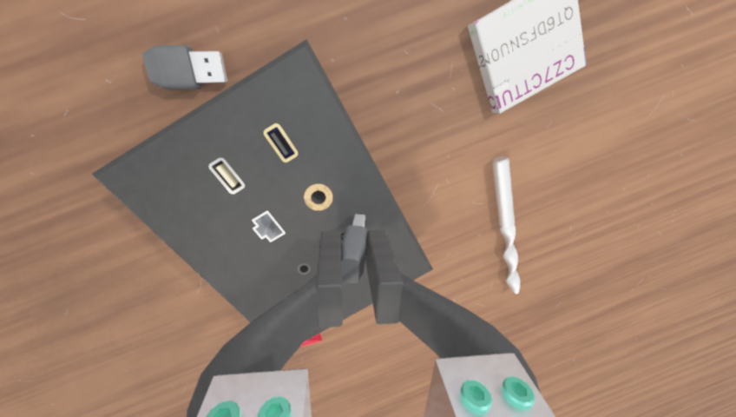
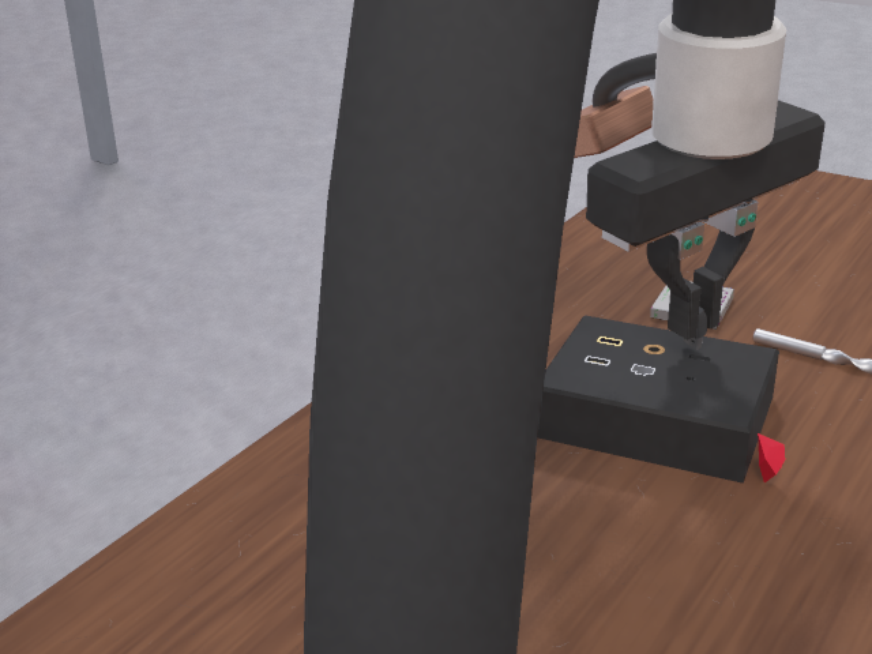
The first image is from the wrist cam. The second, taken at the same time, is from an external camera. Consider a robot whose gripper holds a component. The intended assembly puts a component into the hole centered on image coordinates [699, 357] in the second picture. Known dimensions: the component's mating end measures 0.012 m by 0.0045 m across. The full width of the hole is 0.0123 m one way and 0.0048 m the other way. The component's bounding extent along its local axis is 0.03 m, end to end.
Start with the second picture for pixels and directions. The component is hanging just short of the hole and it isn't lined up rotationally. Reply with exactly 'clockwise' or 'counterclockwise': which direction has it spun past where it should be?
clockwise
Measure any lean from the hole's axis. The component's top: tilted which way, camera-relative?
Toward the camera.
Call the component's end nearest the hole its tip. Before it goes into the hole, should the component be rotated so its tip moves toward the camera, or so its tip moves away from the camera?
It should be rotated so its tip moves toward the camera.
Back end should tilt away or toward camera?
away
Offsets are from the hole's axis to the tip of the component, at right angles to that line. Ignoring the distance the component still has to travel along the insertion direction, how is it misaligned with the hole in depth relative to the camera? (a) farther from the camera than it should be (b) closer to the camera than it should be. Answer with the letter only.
a
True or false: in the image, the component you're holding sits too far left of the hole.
True
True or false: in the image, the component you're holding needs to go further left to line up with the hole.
False
